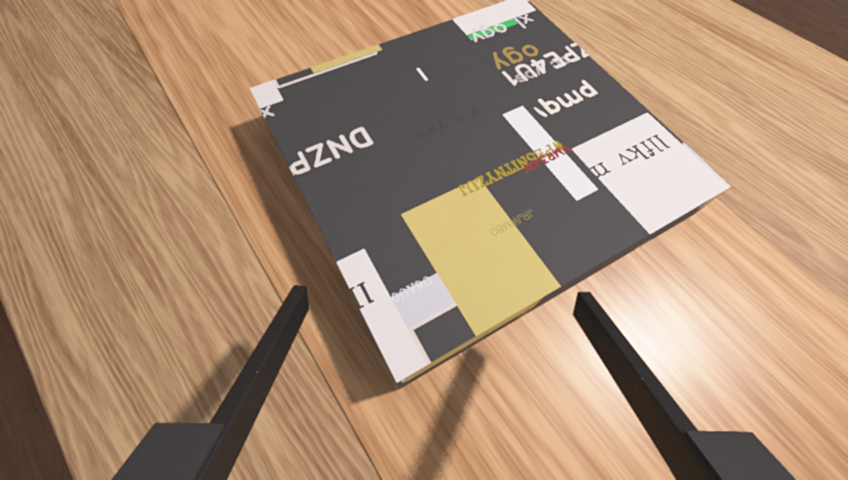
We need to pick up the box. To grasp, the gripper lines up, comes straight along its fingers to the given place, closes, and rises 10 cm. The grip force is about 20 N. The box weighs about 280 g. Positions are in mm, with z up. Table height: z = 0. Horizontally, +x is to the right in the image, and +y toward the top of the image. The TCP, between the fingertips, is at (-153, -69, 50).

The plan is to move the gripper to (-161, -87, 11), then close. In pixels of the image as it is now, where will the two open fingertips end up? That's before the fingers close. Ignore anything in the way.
(306, 360) and (529, 364)

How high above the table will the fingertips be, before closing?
11 mm

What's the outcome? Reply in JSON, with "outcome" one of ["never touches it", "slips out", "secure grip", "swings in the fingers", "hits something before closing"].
{"outcome": "slips out"}

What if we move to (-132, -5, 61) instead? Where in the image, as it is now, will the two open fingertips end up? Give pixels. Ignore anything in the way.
(370, 146) and (603, 152)

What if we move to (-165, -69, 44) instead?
(282, 300) and (538, 305)
